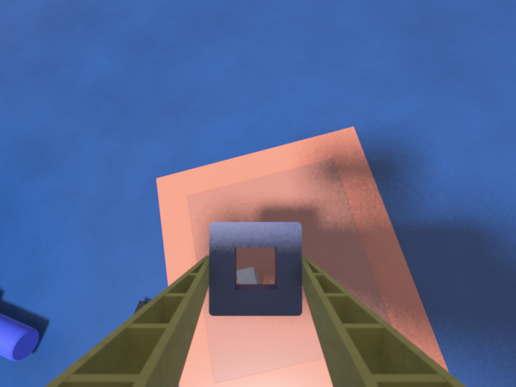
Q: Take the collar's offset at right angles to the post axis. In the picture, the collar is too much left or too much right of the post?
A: Too much right
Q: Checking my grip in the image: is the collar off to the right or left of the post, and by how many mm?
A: Right, 11.0 mm
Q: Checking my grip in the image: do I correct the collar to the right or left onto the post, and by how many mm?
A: Left, 11.0 mm
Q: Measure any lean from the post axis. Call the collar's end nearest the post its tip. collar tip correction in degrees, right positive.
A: 8
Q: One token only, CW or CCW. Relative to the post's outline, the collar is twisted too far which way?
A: CW
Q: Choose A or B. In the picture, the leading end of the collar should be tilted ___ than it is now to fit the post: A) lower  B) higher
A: A
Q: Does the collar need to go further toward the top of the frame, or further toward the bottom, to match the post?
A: Further toward the top
